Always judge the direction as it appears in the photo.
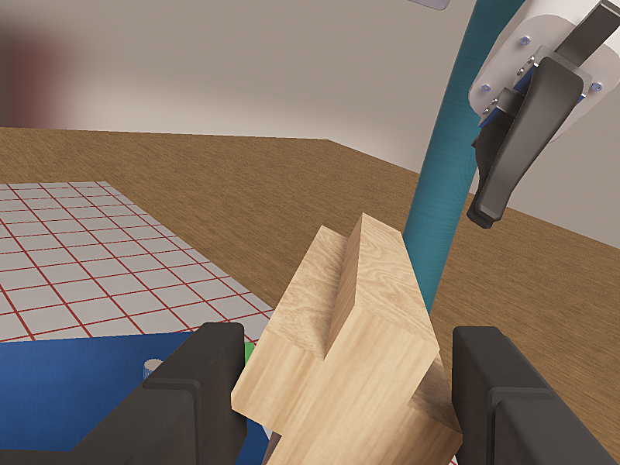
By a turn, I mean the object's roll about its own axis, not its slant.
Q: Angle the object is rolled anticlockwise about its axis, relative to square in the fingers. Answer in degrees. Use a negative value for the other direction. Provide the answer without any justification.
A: -28
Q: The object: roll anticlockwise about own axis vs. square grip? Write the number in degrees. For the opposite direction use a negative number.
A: -28
